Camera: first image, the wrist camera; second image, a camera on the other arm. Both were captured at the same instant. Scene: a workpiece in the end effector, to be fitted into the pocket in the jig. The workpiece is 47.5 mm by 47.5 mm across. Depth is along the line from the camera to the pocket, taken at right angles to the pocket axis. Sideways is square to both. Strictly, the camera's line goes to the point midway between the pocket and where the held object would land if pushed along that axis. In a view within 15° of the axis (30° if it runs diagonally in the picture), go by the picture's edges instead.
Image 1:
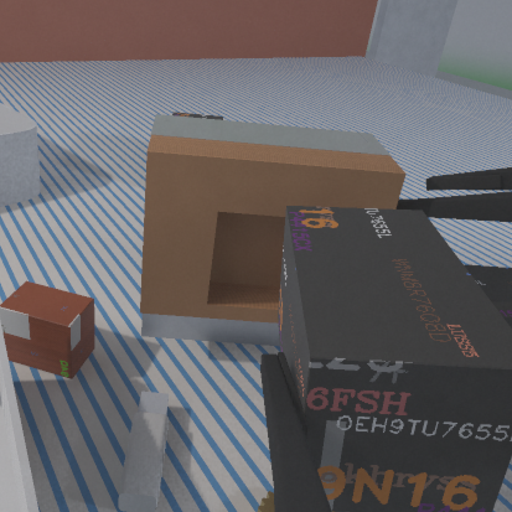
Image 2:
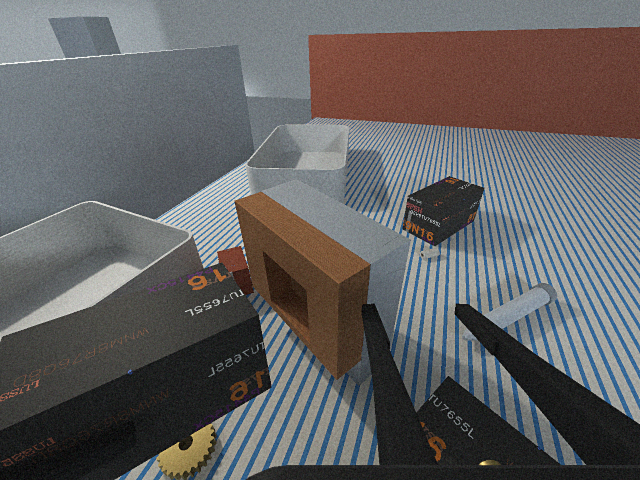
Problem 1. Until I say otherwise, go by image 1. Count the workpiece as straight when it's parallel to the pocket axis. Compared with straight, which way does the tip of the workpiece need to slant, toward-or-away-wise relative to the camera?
Toward the camera
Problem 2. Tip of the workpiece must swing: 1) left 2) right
1
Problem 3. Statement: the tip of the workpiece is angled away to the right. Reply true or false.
true
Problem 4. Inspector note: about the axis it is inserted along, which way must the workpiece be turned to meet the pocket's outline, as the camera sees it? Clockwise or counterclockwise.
clockwise
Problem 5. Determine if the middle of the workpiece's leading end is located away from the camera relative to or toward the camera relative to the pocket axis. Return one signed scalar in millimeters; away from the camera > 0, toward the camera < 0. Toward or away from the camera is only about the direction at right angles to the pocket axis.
-12.4
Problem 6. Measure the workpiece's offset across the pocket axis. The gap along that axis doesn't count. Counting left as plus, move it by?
30.6 mm
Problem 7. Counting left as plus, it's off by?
-30.6 mm
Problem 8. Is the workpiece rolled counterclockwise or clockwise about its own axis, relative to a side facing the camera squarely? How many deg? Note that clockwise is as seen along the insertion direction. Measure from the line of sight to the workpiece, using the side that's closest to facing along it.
22.4° clockwise
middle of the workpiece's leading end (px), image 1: (345, 266)
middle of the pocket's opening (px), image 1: (266, 264)
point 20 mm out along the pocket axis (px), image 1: (271, 289)
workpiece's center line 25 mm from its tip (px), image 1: (357, 301)
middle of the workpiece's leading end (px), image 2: (246, 322)
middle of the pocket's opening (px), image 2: (285, 296)
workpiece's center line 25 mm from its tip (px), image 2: (195, 345)
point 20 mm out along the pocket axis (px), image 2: (259, 311)
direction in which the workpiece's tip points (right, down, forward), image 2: [0.83, -0.30, 0.47]
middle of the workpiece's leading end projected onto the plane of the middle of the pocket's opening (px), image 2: (304, 288)
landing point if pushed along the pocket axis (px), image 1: (325, 221)
